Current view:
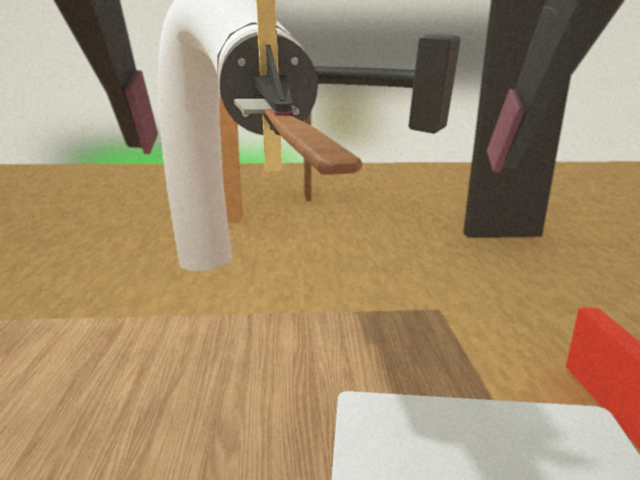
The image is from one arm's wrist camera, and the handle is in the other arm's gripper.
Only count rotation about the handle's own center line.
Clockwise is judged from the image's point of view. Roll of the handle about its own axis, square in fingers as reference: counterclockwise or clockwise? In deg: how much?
Clockwise, 2°
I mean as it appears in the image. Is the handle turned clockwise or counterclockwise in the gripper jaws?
Clockwise
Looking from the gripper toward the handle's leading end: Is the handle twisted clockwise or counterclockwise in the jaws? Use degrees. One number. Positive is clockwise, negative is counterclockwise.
-2
